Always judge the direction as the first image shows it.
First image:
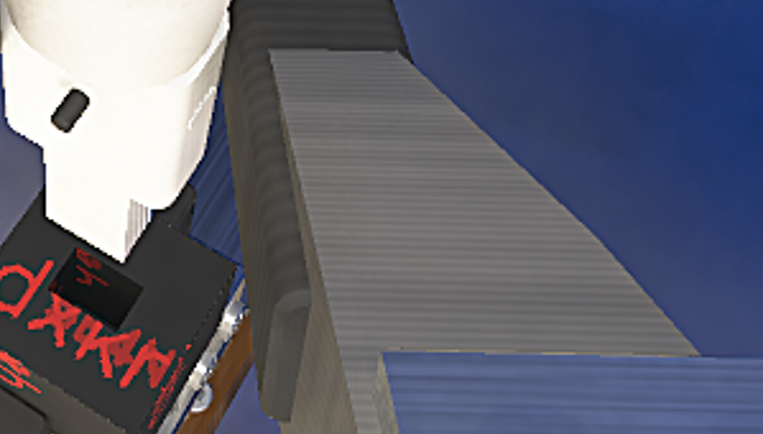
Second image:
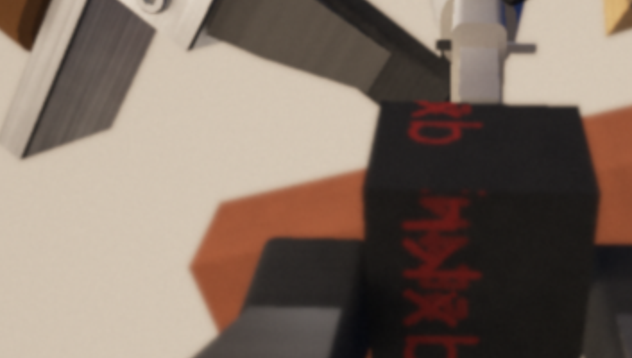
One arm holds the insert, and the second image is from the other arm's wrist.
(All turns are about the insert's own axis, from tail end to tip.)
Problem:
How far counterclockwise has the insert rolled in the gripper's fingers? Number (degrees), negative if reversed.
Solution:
-31
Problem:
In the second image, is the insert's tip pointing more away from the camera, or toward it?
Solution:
toward
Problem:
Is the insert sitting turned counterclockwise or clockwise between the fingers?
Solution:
clockwise
